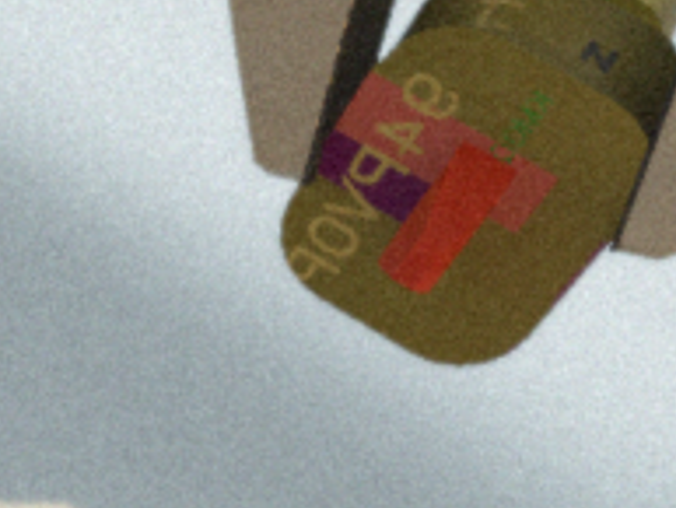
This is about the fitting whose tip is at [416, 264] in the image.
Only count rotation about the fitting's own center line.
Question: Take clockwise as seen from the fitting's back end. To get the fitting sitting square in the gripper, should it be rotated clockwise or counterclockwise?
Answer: clockwise
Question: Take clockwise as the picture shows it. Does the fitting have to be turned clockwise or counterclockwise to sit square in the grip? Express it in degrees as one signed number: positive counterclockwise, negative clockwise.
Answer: 19.6
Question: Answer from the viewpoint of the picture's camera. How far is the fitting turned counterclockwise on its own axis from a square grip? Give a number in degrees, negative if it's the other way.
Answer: -19.6
